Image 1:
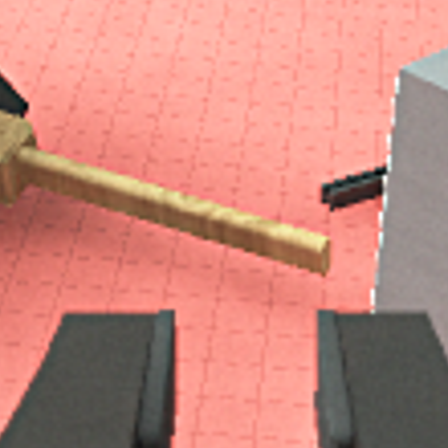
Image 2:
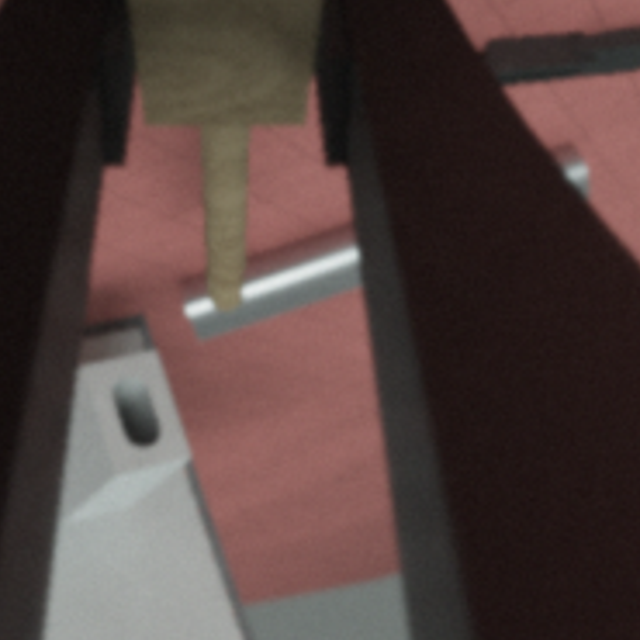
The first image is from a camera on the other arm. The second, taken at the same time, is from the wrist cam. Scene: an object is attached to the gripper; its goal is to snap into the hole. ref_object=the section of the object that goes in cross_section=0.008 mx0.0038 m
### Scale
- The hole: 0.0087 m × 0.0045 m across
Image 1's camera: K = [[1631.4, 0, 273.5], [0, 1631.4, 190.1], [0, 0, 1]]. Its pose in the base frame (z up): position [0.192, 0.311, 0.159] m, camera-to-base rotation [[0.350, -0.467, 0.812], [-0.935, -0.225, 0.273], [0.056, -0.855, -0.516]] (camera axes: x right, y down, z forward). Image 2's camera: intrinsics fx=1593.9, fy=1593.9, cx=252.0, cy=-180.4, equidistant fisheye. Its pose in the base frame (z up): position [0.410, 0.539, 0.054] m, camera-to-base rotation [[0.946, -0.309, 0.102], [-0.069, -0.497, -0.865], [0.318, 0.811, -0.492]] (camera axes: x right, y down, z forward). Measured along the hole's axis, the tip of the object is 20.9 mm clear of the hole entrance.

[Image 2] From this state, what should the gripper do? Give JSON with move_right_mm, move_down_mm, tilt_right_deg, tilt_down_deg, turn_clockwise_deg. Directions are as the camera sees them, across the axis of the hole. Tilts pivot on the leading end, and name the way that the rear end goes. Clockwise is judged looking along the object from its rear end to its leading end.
{"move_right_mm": -3.9, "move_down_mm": 9.9, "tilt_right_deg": 18, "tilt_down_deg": -6, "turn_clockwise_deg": -18}
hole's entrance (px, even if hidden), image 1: [400, 286]
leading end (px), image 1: [326, 257]
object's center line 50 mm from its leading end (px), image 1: [67, 177]
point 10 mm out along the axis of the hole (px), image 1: [351, 259]
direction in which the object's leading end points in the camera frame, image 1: [0.90, 0.26, -0.35]
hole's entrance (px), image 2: [136, 412]
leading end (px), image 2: [225, 274]
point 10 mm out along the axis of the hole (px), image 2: [160, 388]
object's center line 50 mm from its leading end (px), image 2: [225, 103]
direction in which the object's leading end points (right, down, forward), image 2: [-0.02, 0.52, 0.85]
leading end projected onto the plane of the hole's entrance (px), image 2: [170, 335]
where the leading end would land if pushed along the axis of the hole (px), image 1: [424, 312]
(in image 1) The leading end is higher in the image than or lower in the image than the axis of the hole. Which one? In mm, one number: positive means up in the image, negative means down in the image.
-1.6
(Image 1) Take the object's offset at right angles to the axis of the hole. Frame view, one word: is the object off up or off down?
down
